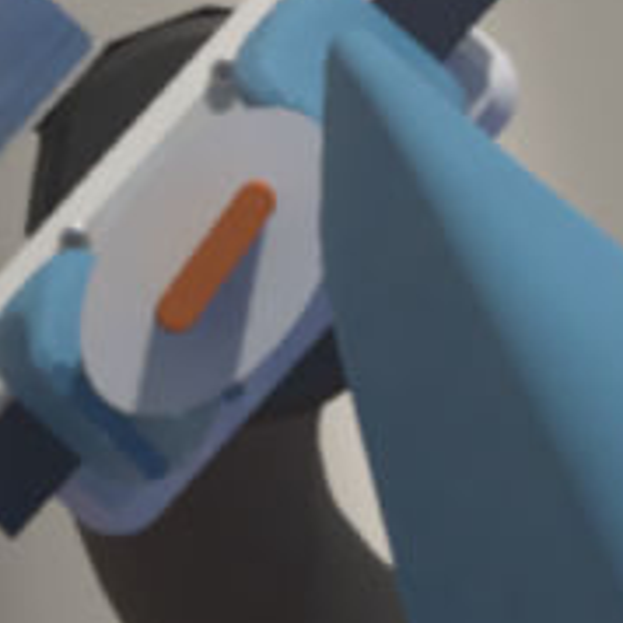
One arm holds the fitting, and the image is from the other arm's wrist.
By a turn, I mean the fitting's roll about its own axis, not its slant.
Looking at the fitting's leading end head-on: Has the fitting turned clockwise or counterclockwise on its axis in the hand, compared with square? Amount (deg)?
5.8° counterclockwise
